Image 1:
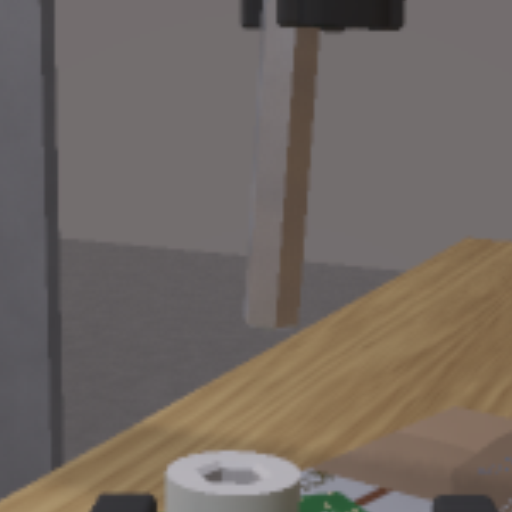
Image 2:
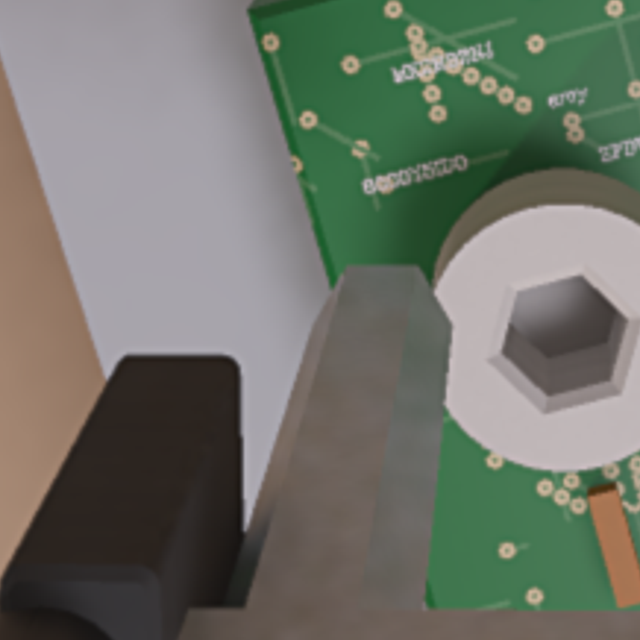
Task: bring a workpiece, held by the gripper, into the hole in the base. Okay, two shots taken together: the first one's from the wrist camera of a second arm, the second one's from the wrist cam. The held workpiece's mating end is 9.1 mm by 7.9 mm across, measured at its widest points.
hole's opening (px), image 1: (233, 472)
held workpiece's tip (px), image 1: (270, 324)
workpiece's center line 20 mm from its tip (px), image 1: (279, 194)
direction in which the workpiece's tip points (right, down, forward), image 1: [-0.07, 0.95, 0.31]
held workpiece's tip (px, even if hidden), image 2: (383, 322)
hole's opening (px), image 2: (564, 339)
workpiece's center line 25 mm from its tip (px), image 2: (360, 430)
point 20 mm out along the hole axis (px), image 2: (567, 424)
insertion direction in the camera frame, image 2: [0.01, -0.25, 0.97]
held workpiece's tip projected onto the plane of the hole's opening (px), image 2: (399, 247)
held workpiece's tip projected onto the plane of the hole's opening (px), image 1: (266, 446)
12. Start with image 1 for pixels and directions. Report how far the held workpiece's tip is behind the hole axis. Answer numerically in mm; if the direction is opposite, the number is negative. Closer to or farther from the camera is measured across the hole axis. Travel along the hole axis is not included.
12.9
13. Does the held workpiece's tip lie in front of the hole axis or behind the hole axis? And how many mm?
12.9 mm behind
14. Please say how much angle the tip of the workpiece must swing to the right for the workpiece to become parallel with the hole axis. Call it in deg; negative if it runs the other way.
2
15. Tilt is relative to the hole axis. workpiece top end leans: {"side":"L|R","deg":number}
{"side":"R","deg":2}
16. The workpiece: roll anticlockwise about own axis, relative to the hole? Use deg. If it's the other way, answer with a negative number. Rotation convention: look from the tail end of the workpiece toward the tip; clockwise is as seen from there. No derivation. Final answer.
-16
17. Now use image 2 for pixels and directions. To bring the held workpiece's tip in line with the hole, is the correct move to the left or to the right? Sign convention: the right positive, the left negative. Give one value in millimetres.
12.5
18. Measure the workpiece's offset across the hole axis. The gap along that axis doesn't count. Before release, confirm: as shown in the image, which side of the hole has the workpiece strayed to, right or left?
Left
